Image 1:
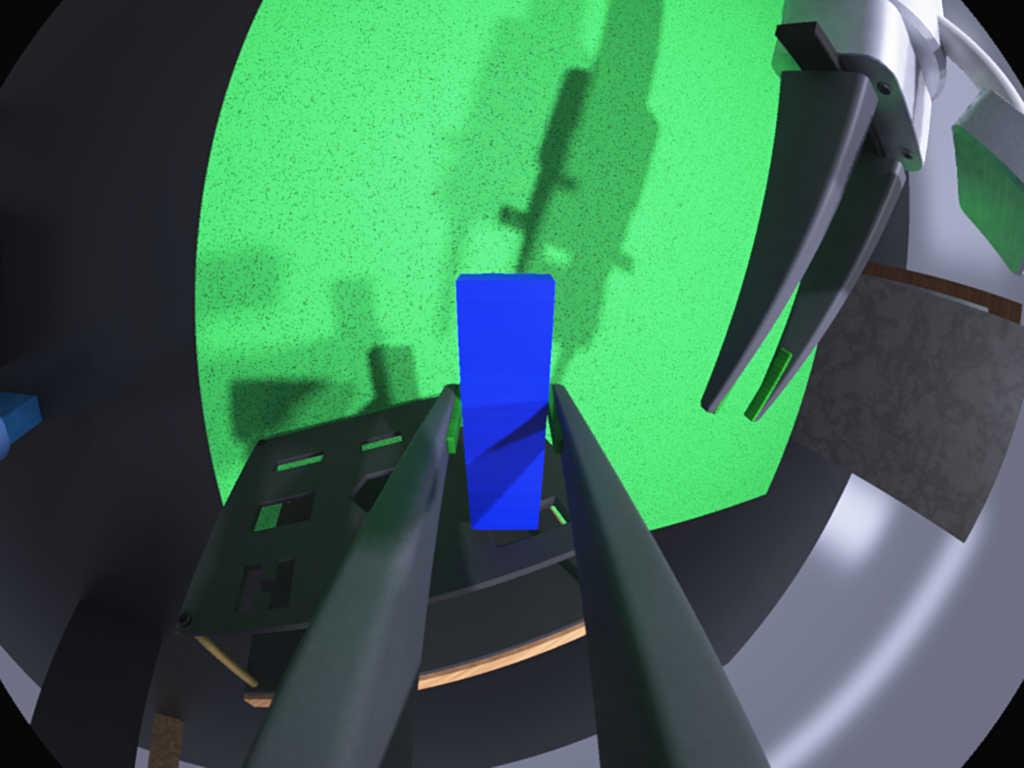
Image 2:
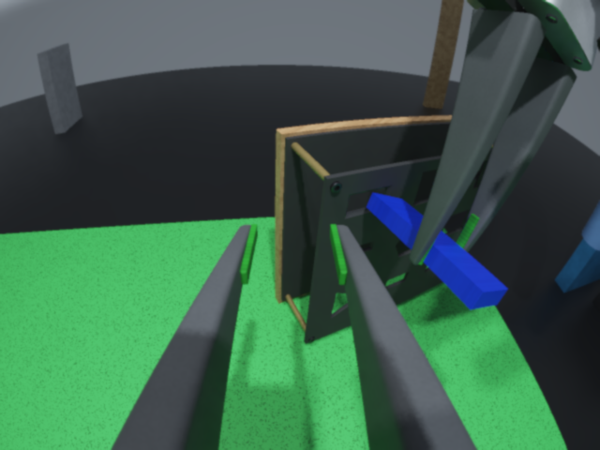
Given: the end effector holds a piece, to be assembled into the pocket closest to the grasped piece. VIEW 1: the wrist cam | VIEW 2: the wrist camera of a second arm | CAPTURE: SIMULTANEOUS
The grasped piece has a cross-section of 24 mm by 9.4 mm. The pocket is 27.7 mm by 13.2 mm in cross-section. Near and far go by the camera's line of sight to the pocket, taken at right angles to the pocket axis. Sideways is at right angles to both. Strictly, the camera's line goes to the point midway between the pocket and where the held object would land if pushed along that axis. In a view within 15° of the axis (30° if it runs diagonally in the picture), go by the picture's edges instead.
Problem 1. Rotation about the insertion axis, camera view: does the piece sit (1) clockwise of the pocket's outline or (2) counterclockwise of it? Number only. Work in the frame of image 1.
1
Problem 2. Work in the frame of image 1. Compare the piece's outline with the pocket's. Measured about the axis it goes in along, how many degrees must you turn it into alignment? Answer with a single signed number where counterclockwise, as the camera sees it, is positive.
+19.0 degrees
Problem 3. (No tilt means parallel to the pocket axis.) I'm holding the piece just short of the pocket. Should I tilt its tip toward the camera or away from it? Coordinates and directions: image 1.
Toward the camera.
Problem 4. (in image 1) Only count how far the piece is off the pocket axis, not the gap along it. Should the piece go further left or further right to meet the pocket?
right
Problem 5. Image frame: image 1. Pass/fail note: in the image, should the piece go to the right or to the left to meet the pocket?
To the right
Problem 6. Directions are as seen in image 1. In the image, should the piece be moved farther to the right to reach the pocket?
Yes
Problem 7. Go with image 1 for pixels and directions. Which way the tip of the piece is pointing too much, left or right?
It points too much to the left.
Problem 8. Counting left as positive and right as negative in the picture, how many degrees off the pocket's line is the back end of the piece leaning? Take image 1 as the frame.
-7.1°
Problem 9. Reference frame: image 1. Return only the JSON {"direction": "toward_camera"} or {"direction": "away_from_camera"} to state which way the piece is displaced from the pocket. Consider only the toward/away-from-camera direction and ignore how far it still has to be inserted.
{"direction": "toward_camera"}
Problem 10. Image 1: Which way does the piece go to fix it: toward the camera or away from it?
Away from the camera, 2 mm.
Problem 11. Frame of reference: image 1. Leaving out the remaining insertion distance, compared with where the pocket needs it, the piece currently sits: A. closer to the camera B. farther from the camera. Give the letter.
A
